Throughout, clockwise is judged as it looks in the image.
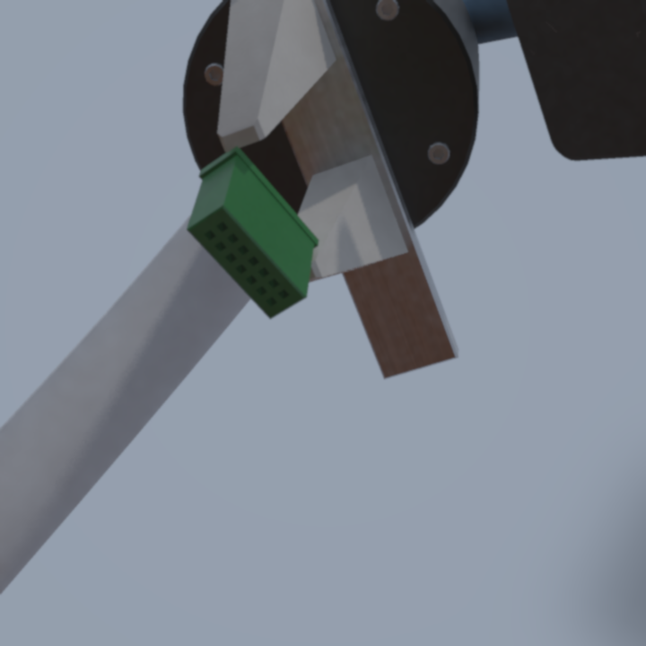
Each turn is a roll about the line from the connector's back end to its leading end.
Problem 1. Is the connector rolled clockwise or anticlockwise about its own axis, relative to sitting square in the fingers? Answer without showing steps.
Anticlockwise
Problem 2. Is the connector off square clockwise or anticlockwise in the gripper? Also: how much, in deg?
15° anticlockwise
